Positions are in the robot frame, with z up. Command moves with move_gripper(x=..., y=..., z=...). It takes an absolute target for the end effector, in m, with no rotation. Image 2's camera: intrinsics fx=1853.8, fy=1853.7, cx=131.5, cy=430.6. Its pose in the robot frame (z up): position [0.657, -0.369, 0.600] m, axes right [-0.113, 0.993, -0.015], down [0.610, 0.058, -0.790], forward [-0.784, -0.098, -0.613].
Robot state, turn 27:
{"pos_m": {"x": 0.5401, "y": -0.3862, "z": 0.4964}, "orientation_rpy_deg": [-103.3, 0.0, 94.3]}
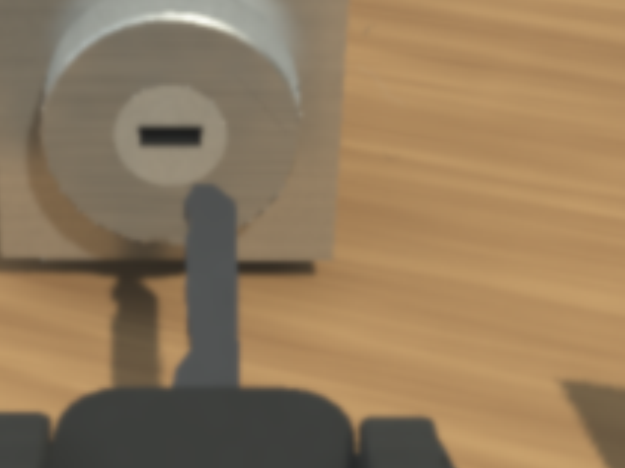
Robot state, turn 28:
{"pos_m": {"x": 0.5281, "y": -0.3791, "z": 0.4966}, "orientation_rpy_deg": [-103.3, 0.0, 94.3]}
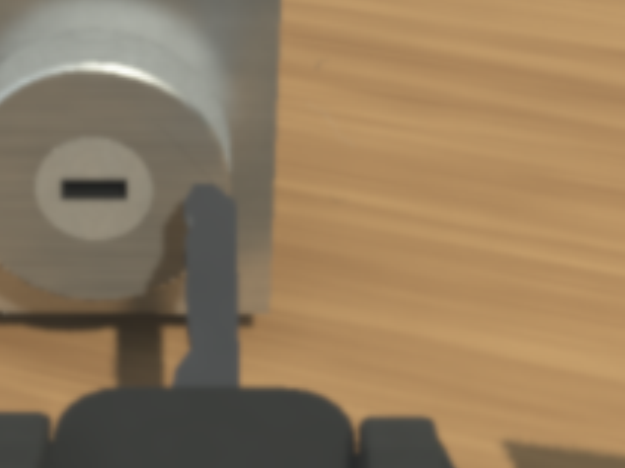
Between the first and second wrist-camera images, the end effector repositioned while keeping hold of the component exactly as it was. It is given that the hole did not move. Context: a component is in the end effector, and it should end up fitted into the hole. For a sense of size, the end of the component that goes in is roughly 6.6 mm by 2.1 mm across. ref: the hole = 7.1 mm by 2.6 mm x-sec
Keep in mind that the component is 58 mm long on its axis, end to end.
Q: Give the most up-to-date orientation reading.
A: [-103.3, 0.0, 94.3]
